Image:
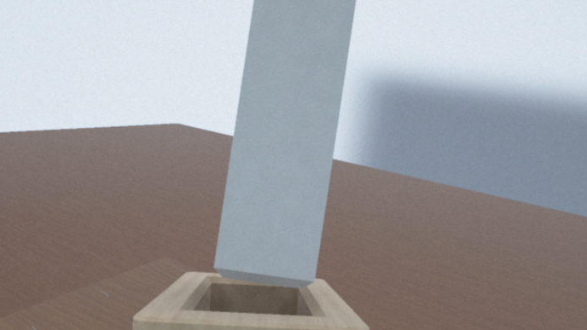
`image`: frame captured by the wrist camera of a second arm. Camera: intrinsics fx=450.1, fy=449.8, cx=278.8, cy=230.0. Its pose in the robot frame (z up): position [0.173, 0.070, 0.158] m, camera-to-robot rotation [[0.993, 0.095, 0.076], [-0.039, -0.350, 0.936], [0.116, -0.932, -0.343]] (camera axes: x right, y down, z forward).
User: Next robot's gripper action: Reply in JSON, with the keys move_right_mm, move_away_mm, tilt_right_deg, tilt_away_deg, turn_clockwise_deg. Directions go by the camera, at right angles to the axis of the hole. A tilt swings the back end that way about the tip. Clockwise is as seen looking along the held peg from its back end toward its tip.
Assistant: {"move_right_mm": -0.7, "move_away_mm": -1.0, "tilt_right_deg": -5, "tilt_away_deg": -2, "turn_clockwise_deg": 1}

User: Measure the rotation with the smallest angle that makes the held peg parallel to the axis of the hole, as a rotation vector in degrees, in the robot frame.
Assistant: [2, -5, 2]

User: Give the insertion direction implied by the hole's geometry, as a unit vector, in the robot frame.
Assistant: [0.04, -0.31, -0.95]

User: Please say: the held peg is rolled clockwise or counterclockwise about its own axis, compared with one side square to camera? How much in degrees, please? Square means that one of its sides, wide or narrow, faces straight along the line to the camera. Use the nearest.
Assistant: counterclockwise, 3°
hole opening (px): (254, 292)
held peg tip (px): (260, 274)
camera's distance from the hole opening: 6.5 cm
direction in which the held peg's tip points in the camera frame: [-0.15, 0.99, 0.00]
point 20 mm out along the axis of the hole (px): (262, 151)
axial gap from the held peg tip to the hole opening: 2.4 mm
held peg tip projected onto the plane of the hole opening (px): (259, 291)
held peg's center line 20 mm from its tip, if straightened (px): (268, 135)
